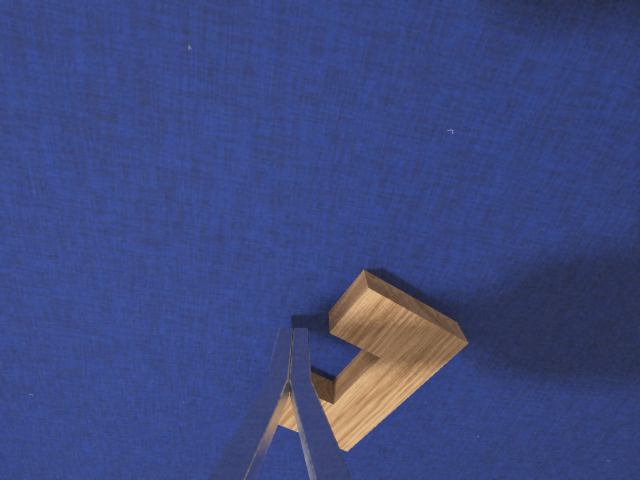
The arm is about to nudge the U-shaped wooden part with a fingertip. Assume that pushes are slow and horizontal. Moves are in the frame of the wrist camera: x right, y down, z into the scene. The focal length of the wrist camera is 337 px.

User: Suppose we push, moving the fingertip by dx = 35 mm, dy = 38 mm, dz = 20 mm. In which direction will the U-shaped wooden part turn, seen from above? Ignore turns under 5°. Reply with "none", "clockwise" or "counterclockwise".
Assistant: counterclockwise

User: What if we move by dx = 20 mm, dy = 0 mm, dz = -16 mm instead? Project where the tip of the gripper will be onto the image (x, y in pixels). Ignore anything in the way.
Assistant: (339, 347)

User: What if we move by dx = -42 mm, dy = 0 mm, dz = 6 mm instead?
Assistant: (209, 332)
